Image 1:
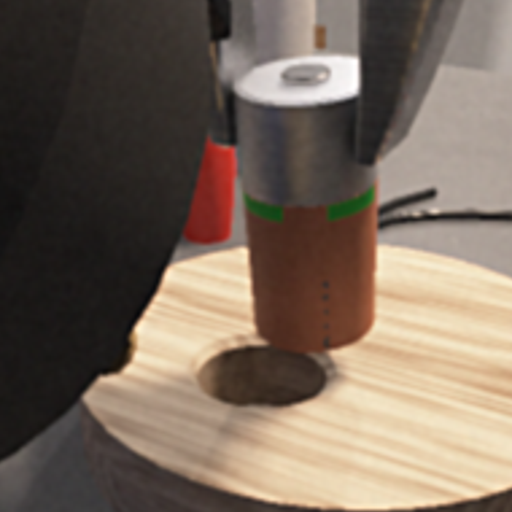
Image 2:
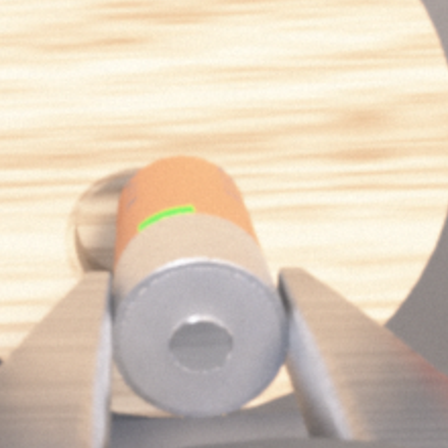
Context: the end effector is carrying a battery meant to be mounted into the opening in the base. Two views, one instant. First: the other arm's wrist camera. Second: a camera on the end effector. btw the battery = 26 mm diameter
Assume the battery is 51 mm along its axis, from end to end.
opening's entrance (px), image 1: (262, 368)
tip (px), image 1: (314, 320)
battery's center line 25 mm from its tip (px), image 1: (310, 210)
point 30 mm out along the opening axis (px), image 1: (264, 237)
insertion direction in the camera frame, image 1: [0.01, 0.81, 0.59]
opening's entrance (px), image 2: (140, 241)
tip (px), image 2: (181, 215)
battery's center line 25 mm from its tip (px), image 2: (189, 268)
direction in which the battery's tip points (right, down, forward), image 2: [0.00, -0.27, 0.96]
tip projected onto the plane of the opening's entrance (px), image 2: (176, 203)
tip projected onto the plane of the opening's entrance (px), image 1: (311, 361)
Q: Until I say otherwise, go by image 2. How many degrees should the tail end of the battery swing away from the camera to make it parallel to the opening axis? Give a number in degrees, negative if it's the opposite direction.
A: -6
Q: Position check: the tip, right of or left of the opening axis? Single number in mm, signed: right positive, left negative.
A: 9.4
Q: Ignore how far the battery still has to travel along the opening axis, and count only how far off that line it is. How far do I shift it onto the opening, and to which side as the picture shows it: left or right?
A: 9.4 mm to the left
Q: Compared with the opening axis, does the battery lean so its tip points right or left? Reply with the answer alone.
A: right
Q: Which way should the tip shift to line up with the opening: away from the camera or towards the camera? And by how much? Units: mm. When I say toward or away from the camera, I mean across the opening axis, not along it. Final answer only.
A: 6.4 mm away
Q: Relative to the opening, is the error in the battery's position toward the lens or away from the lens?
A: Toward the lens
